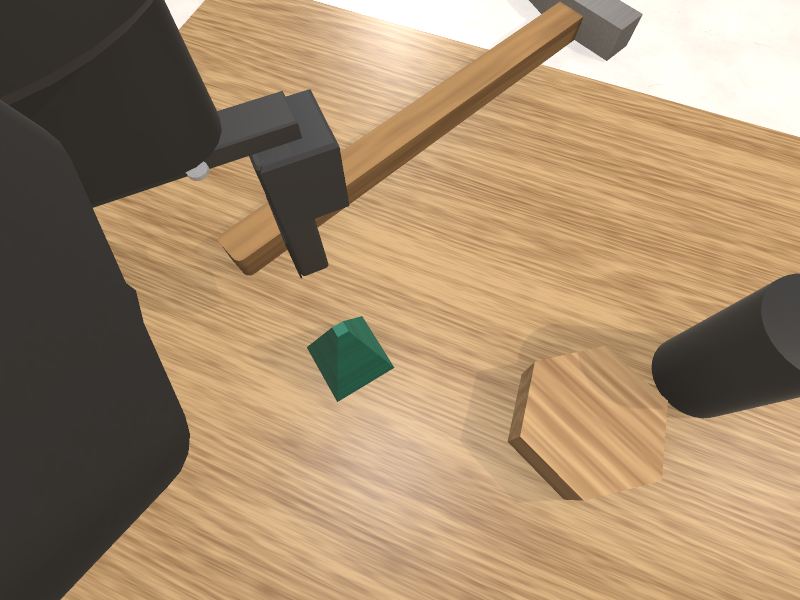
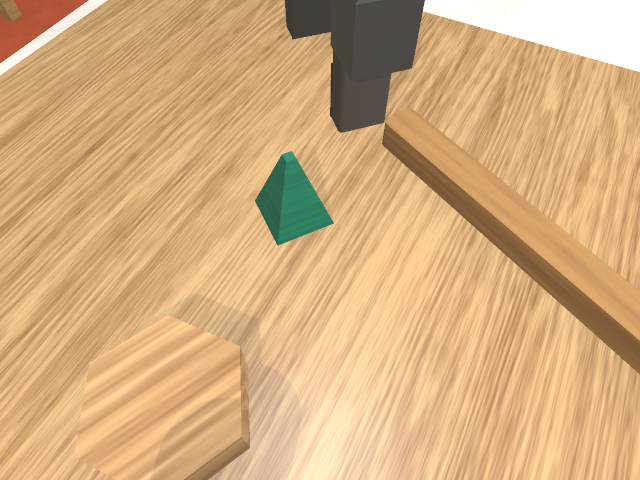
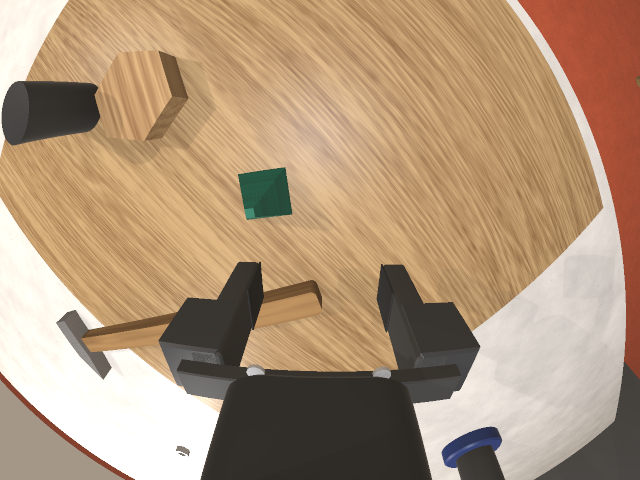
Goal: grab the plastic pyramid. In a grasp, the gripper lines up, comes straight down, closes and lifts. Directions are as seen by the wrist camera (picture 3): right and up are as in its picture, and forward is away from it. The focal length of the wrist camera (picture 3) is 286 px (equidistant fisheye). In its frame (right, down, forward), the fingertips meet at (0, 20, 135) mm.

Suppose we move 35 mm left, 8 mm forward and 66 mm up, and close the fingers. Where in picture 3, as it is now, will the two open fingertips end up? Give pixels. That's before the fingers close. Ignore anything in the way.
(205, 155) and (307, 152)

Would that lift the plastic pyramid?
No
